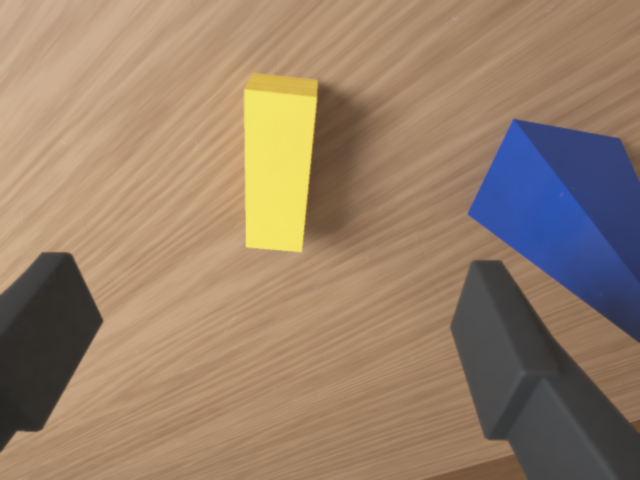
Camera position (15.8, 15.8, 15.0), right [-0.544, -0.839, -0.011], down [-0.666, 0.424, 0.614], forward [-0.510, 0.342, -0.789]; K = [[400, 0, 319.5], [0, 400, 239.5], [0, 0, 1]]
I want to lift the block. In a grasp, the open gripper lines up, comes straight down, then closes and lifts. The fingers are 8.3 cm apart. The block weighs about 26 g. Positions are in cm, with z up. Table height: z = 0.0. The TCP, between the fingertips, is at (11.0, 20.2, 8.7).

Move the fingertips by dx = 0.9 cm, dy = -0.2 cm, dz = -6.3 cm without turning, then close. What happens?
The fingers miss it, and close on air.

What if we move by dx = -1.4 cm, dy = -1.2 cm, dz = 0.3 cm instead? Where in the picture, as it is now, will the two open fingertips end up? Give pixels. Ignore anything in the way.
(168, 314) and (534, 321)

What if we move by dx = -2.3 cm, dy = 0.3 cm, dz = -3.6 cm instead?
(194, 256) and (447, 261)
